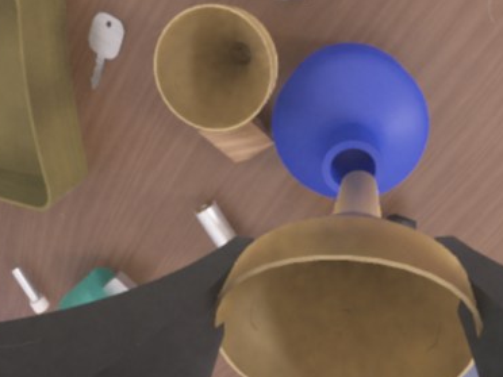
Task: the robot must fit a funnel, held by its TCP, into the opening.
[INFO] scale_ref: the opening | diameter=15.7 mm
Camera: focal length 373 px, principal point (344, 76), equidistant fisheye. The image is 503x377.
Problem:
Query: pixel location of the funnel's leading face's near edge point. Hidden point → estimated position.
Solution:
(357, 170)
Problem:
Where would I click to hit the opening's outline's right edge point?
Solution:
(376, 167)
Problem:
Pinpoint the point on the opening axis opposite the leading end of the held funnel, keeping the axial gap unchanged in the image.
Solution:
(354, 185)
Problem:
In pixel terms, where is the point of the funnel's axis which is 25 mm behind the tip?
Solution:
(355, 232)
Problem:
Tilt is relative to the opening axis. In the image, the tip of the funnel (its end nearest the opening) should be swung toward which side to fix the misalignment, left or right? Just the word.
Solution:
left
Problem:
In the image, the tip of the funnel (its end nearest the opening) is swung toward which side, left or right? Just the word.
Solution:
right
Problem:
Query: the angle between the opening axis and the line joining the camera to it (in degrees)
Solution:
25
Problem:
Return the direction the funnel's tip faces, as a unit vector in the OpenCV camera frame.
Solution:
[0.07, -0.19, 0.98]
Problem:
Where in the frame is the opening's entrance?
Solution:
(353, 169)
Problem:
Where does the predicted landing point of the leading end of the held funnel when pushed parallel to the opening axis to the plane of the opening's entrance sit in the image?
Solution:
(357, 170)
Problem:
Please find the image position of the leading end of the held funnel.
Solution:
(359, 186)
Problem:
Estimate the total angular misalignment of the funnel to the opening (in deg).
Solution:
4
